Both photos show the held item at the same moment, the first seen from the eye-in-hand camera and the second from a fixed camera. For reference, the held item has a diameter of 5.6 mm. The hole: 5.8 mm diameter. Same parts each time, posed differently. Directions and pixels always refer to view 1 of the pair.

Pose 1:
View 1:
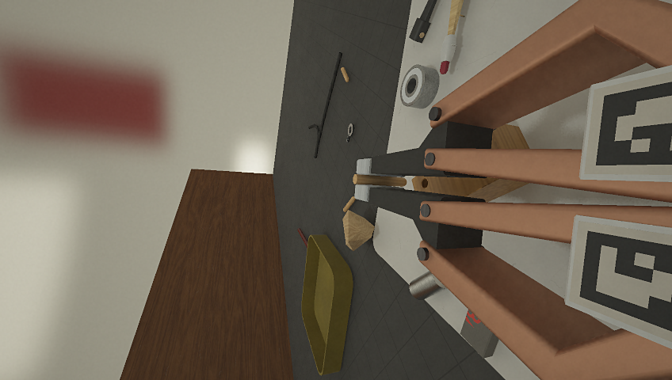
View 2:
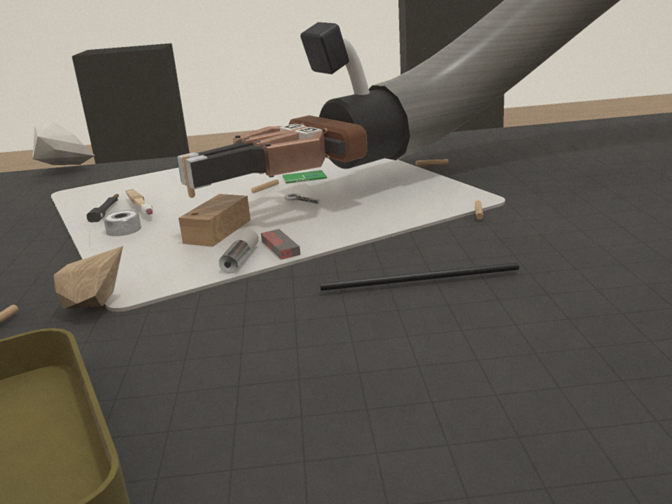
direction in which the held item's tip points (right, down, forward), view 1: [0.94, 0.04, 0.34]

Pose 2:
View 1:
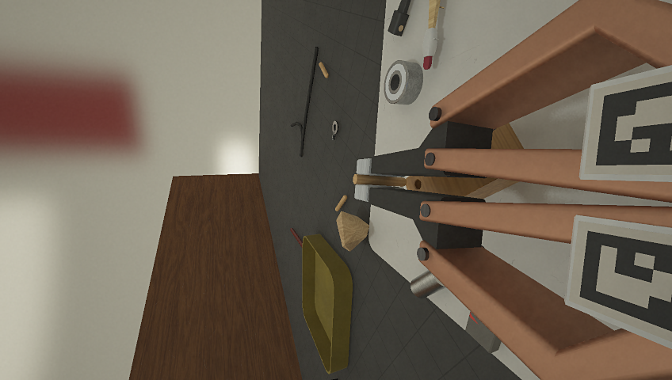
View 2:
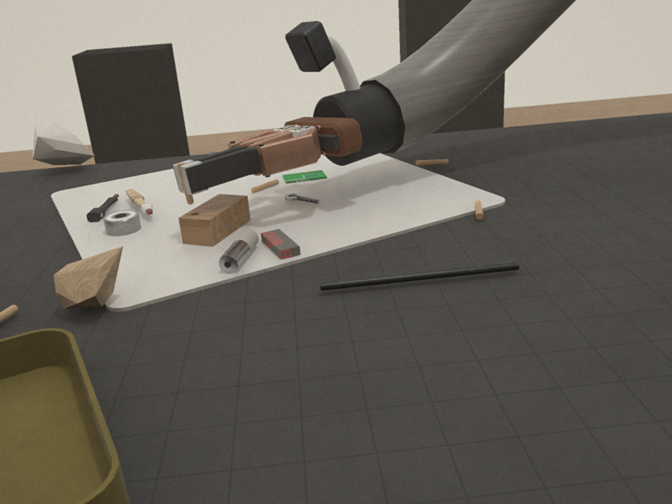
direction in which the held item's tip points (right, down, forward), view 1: [0.94, 0.04, 0.34]
